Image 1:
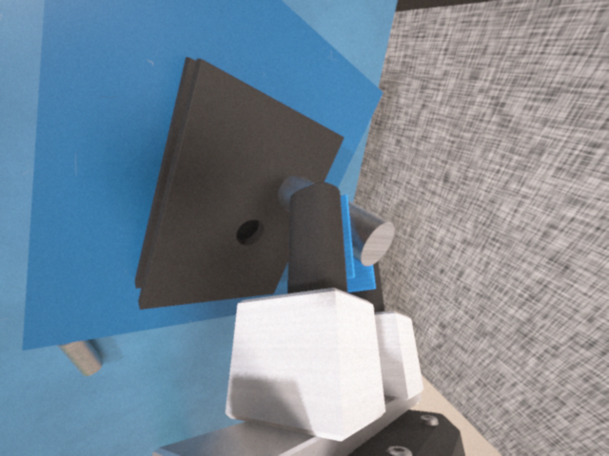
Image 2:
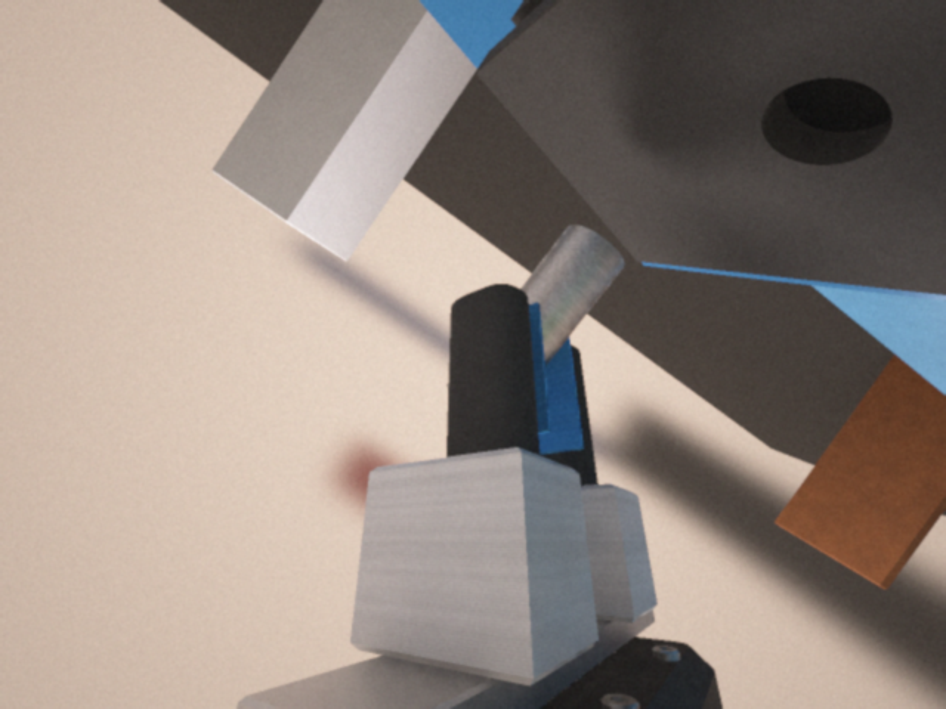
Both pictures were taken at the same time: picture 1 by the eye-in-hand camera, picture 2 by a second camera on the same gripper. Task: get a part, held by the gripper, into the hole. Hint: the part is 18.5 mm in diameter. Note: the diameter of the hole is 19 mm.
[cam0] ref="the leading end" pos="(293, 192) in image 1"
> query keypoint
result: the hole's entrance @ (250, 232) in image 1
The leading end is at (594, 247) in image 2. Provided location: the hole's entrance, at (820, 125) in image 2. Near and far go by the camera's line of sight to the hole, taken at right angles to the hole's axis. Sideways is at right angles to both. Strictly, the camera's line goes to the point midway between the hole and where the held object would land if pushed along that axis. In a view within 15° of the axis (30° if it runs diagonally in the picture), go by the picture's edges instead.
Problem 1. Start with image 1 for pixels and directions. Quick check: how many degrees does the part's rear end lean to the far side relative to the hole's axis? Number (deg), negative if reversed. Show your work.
Leading end at (293, 192)
50 mm back along its center line: (369, 239)
If it were straight, that would be at (364, 245)
The difference has a component of 0.3 px to the far side
At about 1.37 px/mm, that's 0.3 / 1.37 = 0.2 mm
Its rear end leans asin(0.2 / 50) = 0° that way
Answer: 0

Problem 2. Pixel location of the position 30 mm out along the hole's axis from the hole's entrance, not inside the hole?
(273, 259)

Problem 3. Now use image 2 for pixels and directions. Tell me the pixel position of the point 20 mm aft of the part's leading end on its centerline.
(549, 306)

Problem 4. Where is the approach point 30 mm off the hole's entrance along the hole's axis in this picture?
(721, 266)

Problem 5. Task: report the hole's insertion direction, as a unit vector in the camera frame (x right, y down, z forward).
[0.57, -0.82, -0.02]

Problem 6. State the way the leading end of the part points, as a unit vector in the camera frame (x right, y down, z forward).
[0.61, -0.79, -0.05]

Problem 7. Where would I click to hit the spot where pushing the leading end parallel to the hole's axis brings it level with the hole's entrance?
(651, 165)

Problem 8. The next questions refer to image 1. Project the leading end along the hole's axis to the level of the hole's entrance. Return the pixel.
(268, 174)

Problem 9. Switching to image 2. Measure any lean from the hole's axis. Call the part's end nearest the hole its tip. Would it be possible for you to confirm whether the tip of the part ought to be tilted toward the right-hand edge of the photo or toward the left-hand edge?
It ought to be tilted toward the left-hand edge.

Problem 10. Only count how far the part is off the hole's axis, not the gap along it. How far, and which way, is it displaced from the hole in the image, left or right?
24.2 mm left

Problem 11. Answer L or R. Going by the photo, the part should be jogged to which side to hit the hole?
R
